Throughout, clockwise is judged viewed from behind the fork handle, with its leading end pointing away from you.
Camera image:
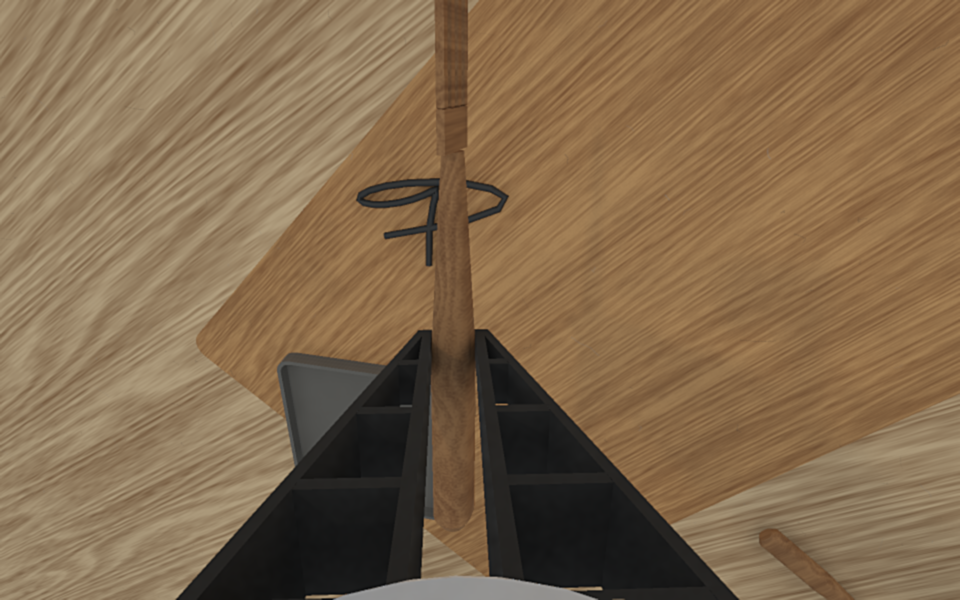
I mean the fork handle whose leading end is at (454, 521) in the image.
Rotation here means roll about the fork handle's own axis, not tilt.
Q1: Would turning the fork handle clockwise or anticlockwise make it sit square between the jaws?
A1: Anticlockwise

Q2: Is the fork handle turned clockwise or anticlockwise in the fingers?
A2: Clockwise
